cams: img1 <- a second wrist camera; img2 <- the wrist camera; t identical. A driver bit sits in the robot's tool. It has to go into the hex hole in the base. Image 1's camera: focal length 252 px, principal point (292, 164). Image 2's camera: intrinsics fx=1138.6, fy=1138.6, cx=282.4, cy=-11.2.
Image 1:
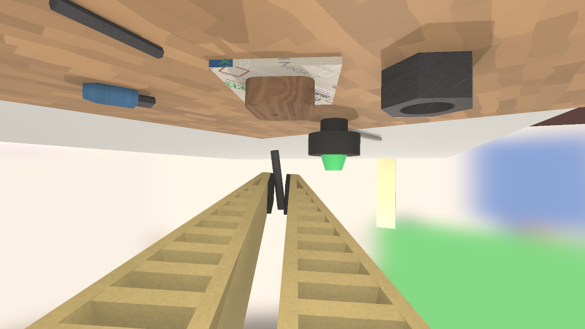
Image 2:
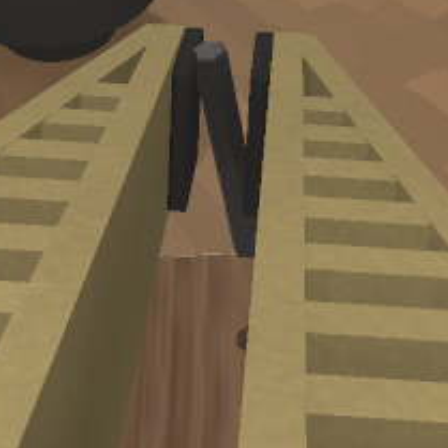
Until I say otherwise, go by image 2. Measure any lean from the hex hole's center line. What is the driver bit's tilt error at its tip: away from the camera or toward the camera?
The tip is off by 3° toward the camera.

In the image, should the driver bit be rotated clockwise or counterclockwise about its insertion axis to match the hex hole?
clockwise

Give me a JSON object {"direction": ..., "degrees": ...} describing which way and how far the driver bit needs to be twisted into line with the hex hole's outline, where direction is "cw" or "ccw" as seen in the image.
{"direction": "cw", "degrees": 15}

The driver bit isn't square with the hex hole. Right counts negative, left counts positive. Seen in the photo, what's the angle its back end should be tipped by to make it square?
-8°

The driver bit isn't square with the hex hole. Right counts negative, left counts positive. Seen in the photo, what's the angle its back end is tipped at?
8°

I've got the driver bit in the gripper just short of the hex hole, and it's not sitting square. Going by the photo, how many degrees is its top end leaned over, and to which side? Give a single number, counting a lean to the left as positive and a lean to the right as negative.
8°
